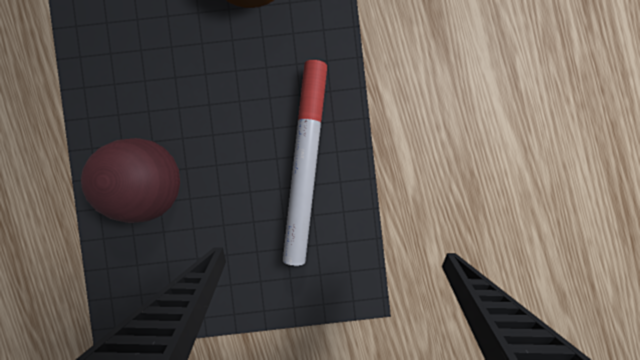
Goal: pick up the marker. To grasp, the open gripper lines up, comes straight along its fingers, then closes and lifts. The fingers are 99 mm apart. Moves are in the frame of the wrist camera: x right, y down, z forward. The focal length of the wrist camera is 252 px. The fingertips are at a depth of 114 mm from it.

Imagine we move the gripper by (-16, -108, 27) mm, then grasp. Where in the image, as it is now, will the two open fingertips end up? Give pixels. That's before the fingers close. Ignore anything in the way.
(214, 45) and (391, 50)

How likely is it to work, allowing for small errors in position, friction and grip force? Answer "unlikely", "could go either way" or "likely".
unlikely
